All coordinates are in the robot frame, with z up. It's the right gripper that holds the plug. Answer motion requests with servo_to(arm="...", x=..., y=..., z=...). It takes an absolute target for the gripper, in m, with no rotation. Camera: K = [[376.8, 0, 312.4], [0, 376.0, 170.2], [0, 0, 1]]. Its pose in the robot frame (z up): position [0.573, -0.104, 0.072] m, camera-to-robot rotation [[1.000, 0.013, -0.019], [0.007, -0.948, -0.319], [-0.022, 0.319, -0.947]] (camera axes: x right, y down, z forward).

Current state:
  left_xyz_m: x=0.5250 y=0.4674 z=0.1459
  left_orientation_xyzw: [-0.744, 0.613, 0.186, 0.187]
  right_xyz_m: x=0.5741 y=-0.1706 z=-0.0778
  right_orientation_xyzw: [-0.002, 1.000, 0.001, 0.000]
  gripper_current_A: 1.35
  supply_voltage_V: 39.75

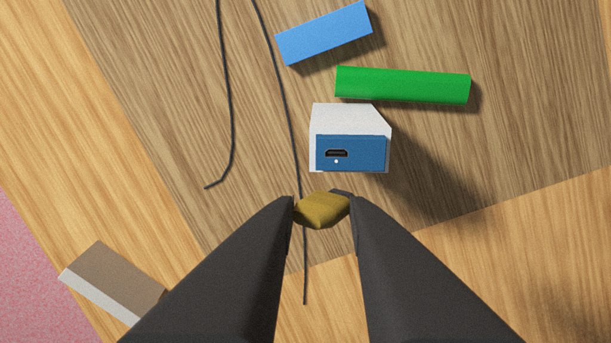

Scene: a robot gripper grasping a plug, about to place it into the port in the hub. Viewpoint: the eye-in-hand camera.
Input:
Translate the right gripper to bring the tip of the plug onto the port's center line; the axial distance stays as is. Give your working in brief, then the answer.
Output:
Now at x=0.5741 y=-0.1706 z=-0.0778
Move by x=-0.0003 y=-0.0007 z=0.0000
x: 0.5741 - 0.0003 = 0.5738
y: -0.1706 - 0.0007 = -0.1713
z: -0.0778 + 0.0000 = -0.0778
So: servo_to(arm="right", x=0.5738, y=-0.1713, z=-0.0778)
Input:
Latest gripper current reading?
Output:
1.35 A
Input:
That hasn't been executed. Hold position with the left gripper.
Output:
servo_to(arm="left", x=0.5250, y=0.4674, z=0.1459)
